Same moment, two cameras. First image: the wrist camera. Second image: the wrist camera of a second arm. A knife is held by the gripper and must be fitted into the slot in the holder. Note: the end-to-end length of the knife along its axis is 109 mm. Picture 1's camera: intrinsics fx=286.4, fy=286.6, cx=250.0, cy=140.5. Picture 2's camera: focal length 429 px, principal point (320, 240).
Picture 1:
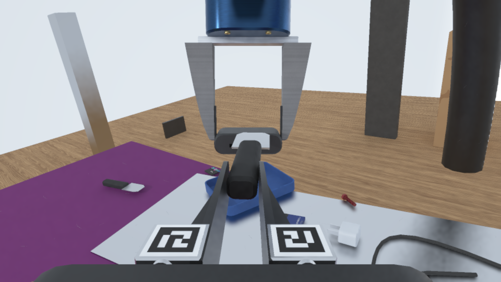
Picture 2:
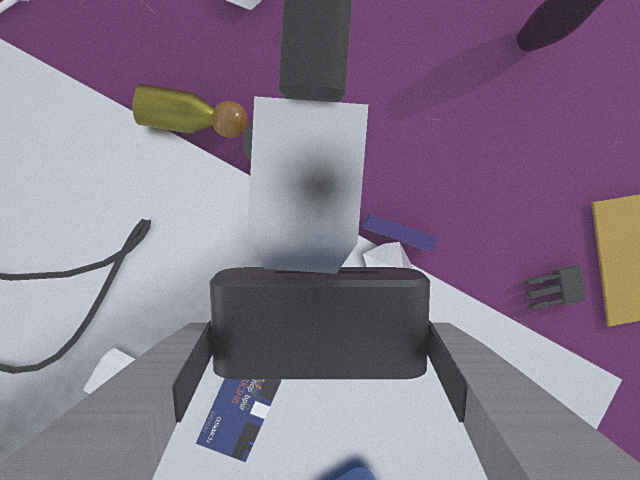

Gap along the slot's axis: 3.1 mm
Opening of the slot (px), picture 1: (245, 145)
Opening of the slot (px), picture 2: (326, 272)
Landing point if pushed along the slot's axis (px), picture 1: (253, 132)
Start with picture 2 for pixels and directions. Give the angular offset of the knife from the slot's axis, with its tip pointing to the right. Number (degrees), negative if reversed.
-4
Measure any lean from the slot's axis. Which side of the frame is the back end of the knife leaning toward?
Right
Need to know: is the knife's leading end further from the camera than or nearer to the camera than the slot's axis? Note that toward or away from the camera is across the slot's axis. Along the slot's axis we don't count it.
Nearer
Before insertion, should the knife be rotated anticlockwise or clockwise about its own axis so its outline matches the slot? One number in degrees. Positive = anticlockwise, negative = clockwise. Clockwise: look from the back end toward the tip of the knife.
0
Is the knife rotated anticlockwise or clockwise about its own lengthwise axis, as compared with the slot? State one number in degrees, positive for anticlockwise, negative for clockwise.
0
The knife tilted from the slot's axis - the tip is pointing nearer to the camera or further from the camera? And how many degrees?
2° nearer
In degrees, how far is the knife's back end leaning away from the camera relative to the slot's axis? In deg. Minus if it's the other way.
2
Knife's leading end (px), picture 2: (300, 271)
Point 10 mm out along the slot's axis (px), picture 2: (327, 237)
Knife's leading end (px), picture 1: (253, 133)
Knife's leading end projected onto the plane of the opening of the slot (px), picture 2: (300, 282)
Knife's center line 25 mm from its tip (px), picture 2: (306, 171)
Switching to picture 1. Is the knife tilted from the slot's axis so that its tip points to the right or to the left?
Right
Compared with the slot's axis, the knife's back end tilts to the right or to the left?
Left
